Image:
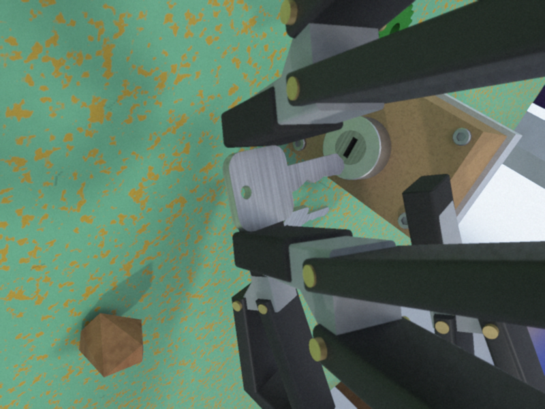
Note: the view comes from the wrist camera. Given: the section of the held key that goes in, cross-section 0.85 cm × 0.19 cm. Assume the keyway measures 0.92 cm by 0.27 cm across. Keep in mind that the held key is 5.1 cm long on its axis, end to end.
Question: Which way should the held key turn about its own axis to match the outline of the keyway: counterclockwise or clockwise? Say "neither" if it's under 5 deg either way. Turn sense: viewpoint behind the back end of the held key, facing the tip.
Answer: clockwise
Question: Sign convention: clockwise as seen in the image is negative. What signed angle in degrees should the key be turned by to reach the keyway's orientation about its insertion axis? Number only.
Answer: -38.1
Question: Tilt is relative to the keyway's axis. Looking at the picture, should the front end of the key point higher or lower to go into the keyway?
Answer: lower
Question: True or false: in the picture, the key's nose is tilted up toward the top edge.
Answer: True
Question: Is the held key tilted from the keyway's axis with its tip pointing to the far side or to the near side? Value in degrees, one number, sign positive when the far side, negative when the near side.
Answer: -9.2
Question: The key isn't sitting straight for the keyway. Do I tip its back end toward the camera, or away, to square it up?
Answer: Toward
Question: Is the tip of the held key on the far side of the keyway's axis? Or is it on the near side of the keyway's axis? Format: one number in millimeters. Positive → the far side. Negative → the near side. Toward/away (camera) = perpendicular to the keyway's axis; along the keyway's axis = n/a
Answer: -13
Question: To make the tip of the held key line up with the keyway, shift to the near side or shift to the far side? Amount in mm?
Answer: far side, 13 mm
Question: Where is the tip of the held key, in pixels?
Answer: (341, 164)
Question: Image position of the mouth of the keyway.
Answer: (350, 147)
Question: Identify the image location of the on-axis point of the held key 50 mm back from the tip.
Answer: (234, 194)
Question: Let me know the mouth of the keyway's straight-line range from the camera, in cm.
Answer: 20.7 cm
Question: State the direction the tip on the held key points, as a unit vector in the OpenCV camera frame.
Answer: [0.70, -0.23, 0.68]
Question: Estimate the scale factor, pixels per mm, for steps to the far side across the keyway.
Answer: 2.1
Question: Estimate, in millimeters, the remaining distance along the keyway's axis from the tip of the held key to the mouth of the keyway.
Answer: 33 mm
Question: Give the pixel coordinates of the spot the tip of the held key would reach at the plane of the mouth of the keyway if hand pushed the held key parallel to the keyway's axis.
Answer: (379, 163)
